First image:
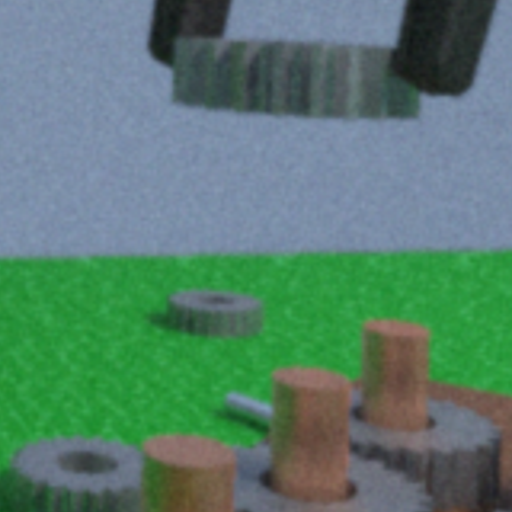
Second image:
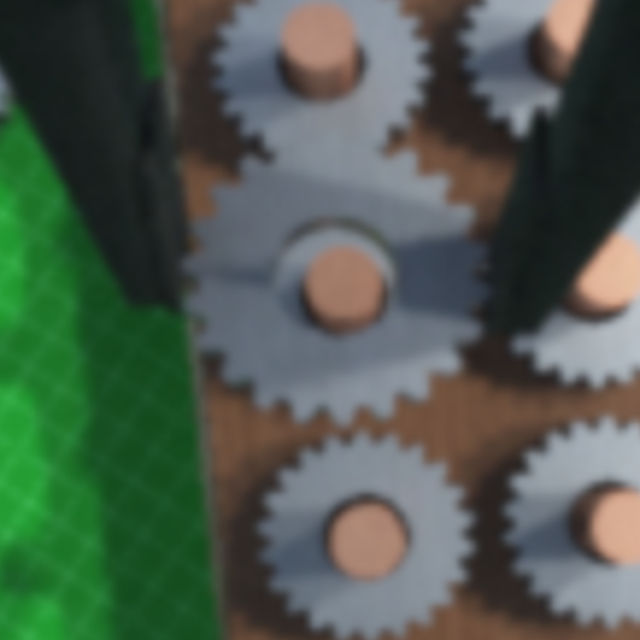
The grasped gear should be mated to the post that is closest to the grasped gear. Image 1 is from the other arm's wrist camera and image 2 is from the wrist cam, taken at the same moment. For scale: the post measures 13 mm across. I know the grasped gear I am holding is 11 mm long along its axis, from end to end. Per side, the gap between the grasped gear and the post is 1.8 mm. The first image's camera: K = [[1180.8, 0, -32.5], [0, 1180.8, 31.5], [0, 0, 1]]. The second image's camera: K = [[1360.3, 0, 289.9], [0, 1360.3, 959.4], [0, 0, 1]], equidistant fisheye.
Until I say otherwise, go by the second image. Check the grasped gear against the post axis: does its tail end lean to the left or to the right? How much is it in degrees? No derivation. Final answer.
1° right

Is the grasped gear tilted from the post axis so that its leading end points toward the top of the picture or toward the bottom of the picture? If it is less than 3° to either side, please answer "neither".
neither

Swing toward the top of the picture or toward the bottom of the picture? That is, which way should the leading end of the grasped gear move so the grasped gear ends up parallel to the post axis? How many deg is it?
0°

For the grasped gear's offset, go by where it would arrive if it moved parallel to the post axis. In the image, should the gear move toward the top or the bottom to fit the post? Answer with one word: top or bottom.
top

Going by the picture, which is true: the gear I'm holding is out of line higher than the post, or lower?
lower
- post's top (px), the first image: x=310, y=377
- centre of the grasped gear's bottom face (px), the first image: x=292, y=108
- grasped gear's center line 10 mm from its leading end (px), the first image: x=295, y=49
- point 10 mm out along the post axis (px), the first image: x=312, y=320
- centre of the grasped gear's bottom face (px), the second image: x=334, y=286
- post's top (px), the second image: x=344, y=282
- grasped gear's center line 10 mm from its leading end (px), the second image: x=335, y=276
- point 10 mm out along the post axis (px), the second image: x=344, y=274
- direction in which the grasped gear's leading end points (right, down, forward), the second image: [0.02, -0.36, 0.93]
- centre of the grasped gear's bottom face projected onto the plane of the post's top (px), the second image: x=337, y=321
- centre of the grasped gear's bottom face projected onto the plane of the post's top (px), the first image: x=285, y=384

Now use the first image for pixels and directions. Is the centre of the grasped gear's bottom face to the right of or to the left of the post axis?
left

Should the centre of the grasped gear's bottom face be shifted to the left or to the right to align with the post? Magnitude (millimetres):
4.1 mm right
